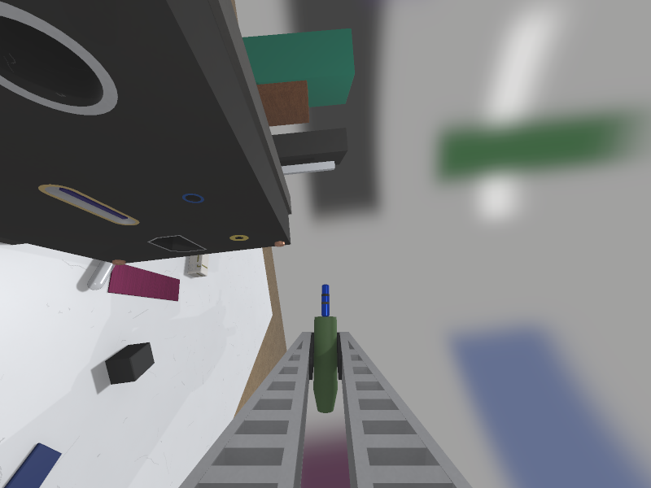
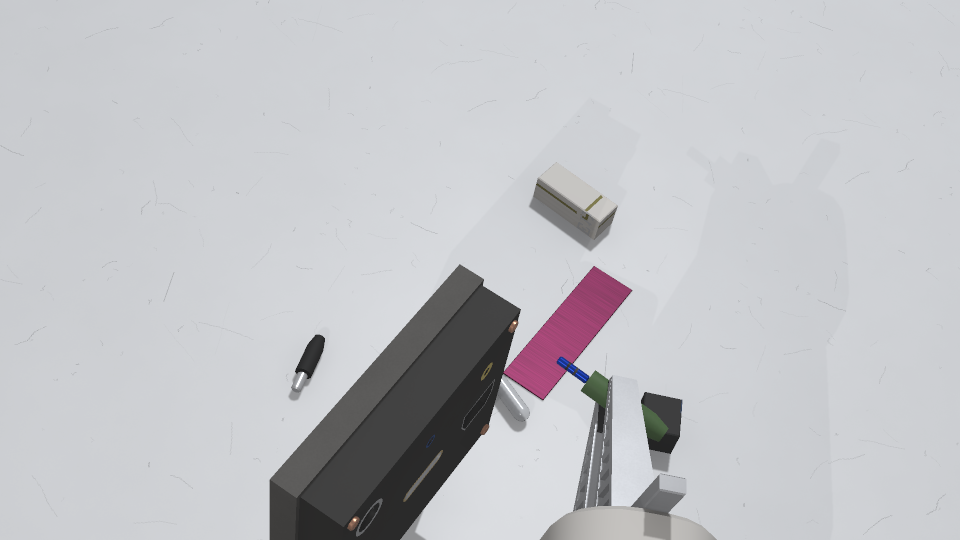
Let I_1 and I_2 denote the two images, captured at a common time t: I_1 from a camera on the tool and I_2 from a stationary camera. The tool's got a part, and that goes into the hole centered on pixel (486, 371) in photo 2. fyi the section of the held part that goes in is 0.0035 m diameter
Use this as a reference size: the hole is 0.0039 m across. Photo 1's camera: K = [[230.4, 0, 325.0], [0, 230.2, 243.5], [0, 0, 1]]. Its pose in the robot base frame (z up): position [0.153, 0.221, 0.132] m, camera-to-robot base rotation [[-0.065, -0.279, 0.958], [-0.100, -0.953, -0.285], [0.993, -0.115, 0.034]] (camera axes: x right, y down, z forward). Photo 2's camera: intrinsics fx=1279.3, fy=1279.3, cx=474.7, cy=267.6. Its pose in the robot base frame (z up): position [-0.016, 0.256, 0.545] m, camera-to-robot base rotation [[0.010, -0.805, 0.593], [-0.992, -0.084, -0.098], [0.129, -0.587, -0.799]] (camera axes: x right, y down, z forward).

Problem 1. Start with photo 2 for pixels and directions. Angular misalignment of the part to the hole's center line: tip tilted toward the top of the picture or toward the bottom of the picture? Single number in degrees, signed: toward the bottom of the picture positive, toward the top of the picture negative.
-4
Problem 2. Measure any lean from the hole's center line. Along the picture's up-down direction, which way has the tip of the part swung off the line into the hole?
Upward
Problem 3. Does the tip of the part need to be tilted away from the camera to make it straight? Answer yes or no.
yes
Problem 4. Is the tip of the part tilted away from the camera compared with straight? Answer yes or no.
no
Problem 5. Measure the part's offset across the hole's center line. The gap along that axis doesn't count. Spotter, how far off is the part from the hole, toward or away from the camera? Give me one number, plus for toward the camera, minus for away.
+34 mm
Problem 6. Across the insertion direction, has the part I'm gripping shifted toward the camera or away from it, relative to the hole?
It has shifted toward the camera.
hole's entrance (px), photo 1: (239, 238)
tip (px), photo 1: (325, 284)
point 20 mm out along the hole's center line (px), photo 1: (239, 278)
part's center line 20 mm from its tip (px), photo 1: (325, 331)
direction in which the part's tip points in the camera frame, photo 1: [0.00, -0.96, 0.29]
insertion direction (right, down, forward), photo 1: [-0.12, -0.95, 0.28]
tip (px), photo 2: (558, 359)
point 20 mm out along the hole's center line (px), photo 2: (526, 397)
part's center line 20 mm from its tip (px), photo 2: (600, 389)
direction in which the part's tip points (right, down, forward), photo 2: [-0.80, -0.58, 0.14]
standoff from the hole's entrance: 28 mm
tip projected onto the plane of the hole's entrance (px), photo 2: (498, 321)
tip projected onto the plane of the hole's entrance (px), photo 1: (318, 227)
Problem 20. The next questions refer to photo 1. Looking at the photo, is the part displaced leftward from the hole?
No
